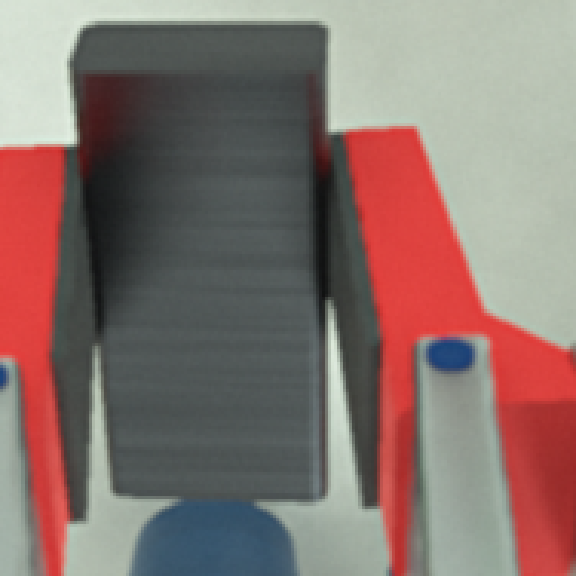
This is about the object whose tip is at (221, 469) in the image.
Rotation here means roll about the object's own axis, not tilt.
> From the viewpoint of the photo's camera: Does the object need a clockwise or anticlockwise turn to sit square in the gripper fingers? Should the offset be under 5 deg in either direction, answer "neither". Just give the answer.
Anticlockwise
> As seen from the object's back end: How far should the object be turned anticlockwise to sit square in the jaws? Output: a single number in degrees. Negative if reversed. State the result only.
+6
